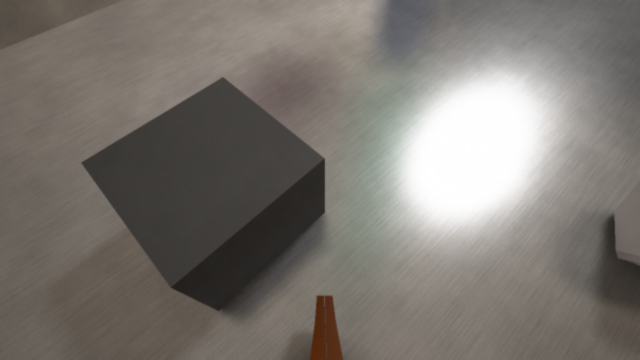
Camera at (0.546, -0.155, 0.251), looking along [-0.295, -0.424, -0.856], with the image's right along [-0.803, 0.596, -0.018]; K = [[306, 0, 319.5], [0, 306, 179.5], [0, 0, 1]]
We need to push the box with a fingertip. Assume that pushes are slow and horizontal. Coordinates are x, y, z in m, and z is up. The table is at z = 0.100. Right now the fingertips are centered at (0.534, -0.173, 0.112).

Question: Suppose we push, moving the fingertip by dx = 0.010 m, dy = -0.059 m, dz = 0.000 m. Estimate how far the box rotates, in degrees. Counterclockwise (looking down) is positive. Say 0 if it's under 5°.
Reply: 0

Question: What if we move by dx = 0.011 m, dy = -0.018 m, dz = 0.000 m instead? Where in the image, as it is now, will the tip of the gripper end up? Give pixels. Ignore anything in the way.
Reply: (279, 285)

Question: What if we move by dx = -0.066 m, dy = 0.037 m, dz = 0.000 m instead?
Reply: (495, 282)

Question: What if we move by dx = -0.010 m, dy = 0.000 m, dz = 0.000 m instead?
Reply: (343, 290)

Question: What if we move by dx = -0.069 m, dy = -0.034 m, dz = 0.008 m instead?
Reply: (391, 161)

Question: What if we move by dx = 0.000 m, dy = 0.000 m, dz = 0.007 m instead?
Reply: (324, 302)
